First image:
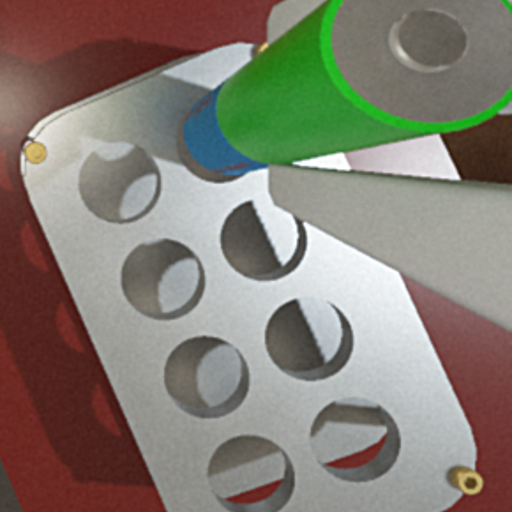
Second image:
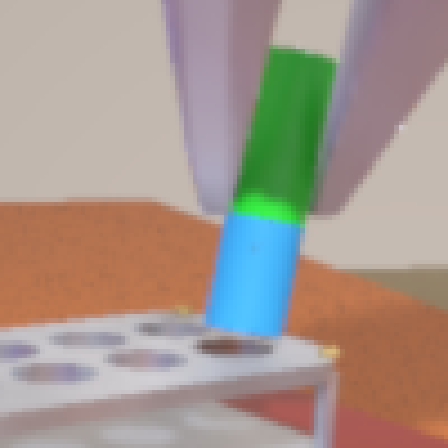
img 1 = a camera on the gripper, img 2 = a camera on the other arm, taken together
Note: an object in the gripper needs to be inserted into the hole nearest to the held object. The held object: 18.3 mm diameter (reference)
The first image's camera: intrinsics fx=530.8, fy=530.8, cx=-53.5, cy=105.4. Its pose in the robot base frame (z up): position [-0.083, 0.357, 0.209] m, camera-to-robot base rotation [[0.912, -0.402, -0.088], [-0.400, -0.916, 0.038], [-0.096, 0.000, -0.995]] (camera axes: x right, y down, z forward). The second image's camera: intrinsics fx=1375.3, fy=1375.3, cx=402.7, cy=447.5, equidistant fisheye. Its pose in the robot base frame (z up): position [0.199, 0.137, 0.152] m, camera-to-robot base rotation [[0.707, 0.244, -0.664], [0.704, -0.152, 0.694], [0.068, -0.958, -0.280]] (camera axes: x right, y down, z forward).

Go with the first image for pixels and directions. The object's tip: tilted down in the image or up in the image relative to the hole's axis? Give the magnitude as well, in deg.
10° down
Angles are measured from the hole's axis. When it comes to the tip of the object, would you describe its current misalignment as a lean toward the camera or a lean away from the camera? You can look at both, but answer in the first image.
Away
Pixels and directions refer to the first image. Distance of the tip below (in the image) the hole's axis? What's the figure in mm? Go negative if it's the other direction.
-2.2
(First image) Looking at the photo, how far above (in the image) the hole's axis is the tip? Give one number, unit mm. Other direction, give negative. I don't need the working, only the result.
2.2
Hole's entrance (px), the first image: (218, 141)
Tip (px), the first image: (227, 133)
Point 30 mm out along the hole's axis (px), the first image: (292, 153)
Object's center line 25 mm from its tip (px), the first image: (271, 112)
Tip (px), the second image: (242, 332)
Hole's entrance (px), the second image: (232, 347)
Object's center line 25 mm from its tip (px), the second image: (264, 224)
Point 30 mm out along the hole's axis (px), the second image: (238, 217)
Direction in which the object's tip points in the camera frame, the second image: [-0.20, 0.97, 0.11]
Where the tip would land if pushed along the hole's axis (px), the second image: (241, 347)
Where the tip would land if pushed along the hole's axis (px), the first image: (220, 132)
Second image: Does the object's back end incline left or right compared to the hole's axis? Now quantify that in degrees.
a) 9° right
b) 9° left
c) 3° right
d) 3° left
a
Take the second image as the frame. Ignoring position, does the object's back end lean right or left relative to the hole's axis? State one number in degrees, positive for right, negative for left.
9
